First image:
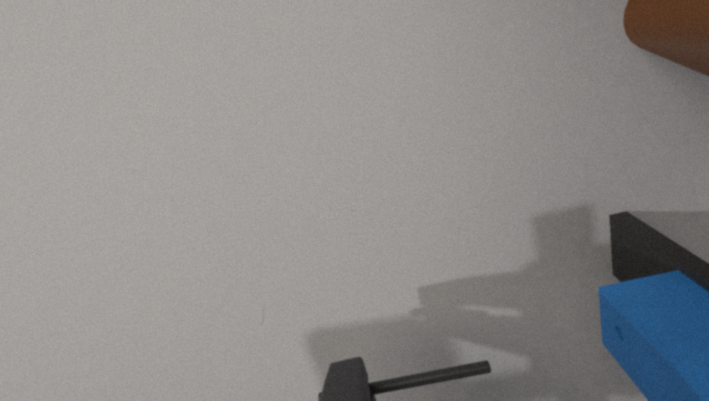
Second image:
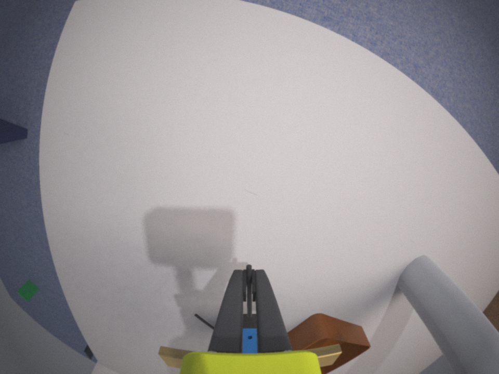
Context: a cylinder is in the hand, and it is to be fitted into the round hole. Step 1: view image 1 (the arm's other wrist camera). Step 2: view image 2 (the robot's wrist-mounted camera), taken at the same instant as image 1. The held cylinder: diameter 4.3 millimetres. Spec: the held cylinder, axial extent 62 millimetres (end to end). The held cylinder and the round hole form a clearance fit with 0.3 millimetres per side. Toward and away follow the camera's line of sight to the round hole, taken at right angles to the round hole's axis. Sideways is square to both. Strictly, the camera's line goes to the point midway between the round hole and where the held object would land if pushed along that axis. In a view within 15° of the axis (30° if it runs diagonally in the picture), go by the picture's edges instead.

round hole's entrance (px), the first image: (619, 333)
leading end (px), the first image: (489, 366)
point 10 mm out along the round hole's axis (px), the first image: (588, 339)
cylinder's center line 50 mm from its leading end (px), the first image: (350, 392)
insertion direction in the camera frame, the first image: [0.96, -0.24, -0.12]
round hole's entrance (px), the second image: (249, 337)
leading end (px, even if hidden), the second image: (249, 316)
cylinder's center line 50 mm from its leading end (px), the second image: (249, 277)
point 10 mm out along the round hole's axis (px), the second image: (249, 332)
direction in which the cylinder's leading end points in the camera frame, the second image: [0.01, 0.95, 0.30]
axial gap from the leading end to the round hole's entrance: 44.8 mm
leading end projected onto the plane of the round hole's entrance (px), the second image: (249, 340)
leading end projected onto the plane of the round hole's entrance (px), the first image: (625, 340)
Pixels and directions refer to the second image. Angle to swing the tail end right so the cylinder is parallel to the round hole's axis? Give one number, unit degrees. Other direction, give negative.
0
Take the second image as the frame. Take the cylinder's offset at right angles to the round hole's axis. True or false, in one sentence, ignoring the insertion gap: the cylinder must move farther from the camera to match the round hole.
True, it must move farther from the camera.
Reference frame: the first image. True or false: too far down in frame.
True
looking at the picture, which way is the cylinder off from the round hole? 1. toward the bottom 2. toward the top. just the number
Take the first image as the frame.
1
